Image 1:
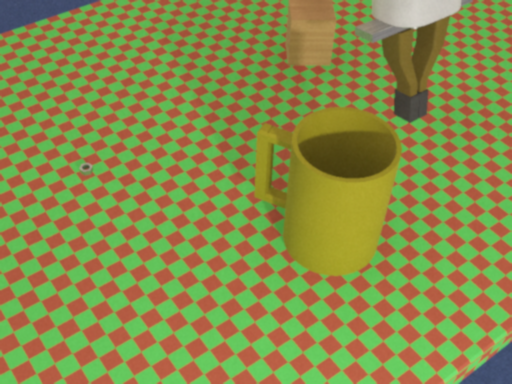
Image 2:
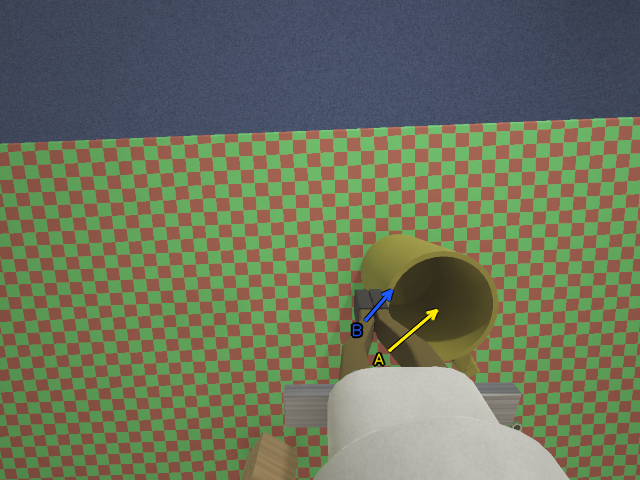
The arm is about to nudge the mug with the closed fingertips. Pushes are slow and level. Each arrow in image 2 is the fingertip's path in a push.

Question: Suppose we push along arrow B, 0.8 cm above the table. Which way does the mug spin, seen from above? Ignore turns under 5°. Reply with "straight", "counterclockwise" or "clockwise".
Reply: straight
